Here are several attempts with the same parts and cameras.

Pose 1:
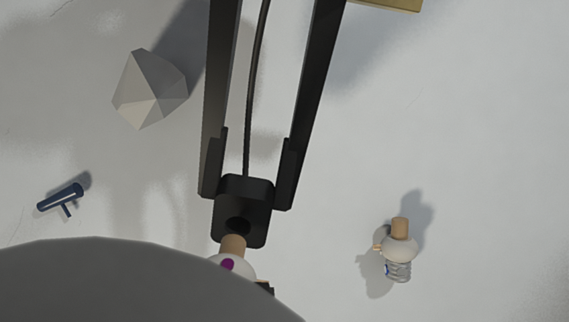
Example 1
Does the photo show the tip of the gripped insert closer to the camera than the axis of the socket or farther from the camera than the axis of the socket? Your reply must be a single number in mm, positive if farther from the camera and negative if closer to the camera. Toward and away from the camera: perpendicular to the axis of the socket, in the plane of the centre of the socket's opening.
-1.5
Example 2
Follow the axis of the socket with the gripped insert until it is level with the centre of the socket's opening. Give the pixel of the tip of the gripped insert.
(237, 224)
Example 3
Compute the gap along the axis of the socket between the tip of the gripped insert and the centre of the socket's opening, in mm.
11.0 mm

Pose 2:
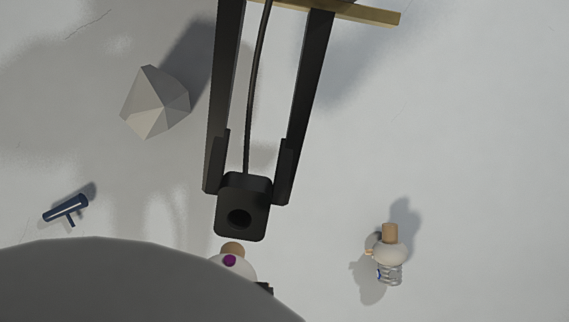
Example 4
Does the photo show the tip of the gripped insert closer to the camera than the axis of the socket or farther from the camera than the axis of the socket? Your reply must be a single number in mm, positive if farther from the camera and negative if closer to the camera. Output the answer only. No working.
0.0
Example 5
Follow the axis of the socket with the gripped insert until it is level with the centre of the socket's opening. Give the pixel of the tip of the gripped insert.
(239, 220)
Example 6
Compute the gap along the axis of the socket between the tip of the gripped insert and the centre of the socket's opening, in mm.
23.4 mm

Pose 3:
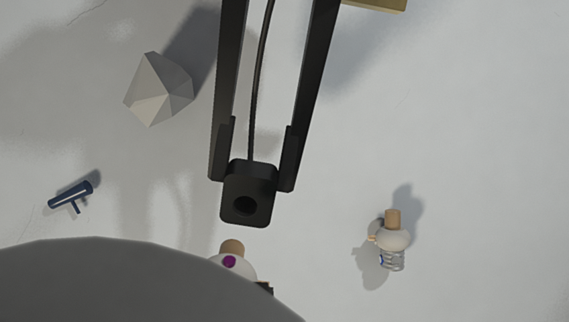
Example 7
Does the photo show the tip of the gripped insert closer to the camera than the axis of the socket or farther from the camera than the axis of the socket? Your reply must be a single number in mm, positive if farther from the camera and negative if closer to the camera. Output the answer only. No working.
2.8
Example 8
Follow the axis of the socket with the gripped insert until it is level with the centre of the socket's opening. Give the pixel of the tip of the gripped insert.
(239, 210)
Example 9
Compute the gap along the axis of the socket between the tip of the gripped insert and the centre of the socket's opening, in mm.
27.7 mm

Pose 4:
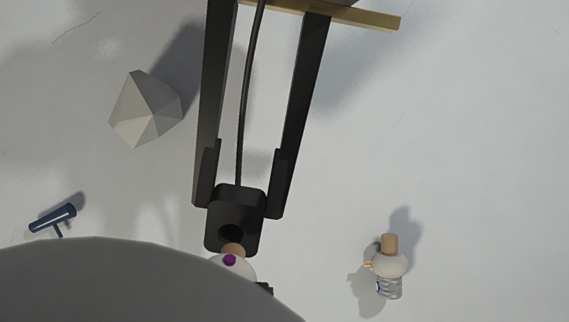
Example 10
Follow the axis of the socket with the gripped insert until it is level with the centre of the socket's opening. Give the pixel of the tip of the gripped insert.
(236, 235)
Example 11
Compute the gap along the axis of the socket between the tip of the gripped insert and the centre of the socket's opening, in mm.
12.1 mm

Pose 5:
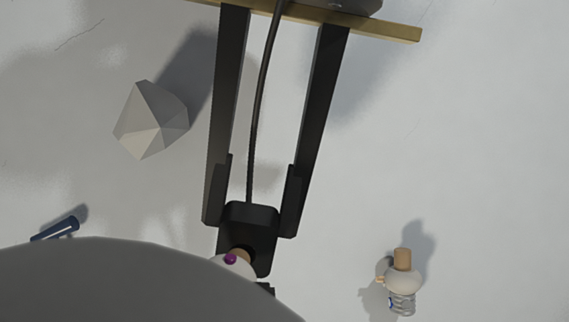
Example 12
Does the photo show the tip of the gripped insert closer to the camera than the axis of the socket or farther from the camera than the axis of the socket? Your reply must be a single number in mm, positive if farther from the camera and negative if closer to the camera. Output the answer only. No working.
0.4
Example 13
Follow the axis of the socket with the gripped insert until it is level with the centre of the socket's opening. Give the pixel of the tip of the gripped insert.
(239, 255)
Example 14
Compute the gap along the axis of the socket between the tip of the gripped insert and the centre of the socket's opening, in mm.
2.1 mm

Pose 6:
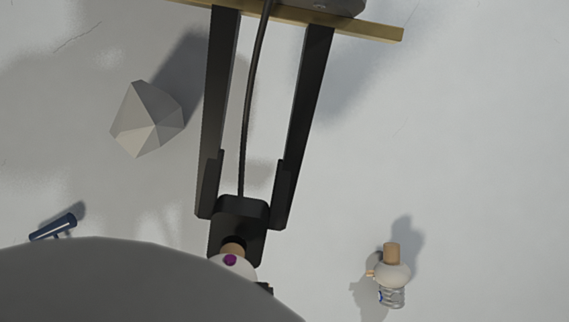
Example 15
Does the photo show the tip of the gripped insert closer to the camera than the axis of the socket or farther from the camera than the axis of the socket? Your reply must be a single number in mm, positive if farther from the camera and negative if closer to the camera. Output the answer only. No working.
-3.8
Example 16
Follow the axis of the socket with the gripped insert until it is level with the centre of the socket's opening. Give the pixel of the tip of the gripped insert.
(235, 239)
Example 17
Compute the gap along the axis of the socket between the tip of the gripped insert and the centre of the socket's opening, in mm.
9.1 mm
